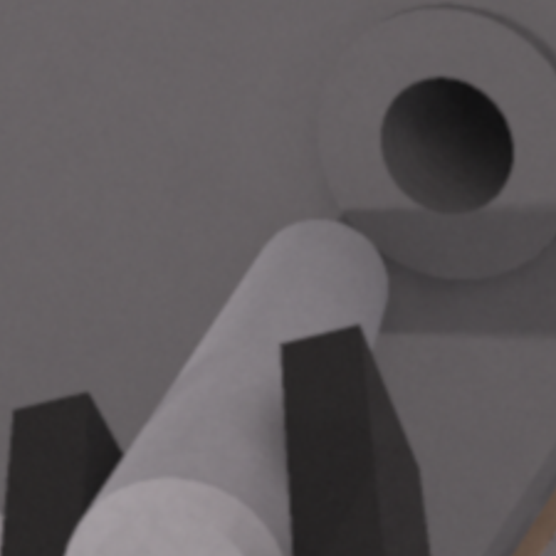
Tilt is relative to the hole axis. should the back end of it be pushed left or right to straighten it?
left
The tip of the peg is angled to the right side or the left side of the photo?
It is angled to the left side.
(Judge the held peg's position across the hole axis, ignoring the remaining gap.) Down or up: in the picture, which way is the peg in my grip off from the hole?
down
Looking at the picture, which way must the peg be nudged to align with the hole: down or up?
Up
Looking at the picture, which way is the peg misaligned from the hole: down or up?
Down
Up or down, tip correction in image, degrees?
Up 8°
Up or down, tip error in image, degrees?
Down 8°
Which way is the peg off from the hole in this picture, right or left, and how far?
Left, 8.8 mm
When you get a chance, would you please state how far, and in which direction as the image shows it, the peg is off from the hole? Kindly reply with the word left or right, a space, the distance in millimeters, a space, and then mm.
left 8.8 mm
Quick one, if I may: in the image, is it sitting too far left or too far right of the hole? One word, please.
left
